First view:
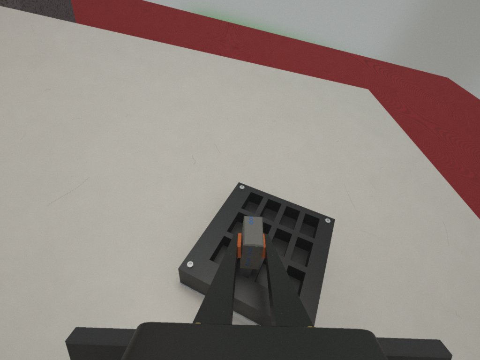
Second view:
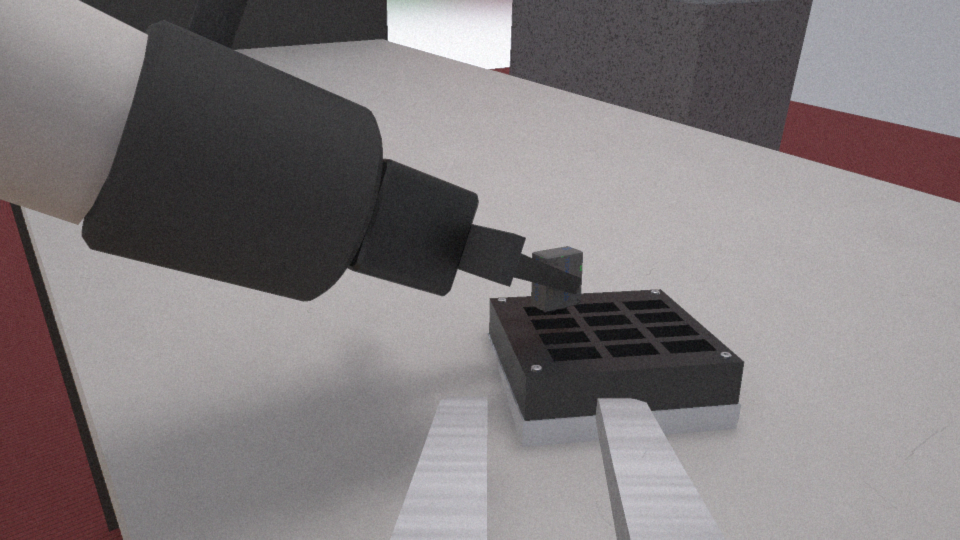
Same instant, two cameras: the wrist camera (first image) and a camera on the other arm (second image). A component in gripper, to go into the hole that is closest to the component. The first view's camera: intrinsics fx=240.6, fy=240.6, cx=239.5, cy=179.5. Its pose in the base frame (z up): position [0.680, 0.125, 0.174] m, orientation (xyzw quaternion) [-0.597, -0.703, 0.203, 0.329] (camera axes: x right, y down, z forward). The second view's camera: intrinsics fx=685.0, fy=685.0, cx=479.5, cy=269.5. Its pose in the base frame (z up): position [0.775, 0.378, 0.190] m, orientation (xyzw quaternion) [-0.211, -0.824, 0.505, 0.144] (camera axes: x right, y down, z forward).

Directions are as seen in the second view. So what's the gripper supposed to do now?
Twist the component 22.6° clockwise, as seen from its tail end. Move the component 0.9 mm away from the viewer. Then slide it straight in.
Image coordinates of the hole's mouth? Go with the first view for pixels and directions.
[246, 260]
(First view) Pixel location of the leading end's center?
[249, 254]
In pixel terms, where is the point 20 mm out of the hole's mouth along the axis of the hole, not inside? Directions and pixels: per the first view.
[250, 244]
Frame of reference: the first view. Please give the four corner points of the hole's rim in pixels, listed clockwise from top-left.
[244, 245], [260, 252], [248, 278], [231, 270]
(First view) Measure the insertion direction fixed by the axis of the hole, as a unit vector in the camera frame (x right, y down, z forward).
[-0.10, 0.73, 0.67]
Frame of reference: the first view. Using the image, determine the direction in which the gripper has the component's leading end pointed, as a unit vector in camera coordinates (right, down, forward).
[-0.07, 0.74, 0.67]
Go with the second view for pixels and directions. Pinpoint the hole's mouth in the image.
[555, 323]
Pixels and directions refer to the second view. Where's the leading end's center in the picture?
[555, 305]
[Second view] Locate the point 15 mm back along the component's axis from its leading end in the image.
[556, 274]
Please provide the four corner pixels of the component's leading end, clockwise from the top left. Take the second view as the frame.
[533, 305], [565, 298], [578, 304], [545, 312]
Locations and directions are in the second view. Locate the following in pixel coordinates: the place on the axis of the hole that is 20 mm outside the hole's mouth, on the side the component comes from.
[556, 283]
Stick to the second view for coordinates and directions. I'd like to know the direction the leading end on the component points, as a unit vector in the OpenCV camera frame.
[0.00, 0.96, 0.30]
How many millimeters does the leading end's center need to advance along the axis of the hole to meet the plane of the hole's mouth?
9.5 mm
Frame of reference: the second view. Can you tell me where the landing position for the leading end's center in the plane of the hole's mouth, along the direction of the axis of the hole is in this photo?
[555, 324]
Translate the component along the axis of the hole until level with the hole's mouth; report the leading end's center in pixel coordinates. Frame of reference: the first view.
[247, 261]
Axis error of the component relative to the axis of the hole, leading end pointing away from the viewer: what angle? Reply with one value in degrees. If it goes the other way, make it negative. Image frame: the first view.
-0.3
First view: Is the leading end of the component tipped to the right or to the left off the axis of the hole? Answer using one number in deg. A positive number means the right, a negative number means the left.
+1.7
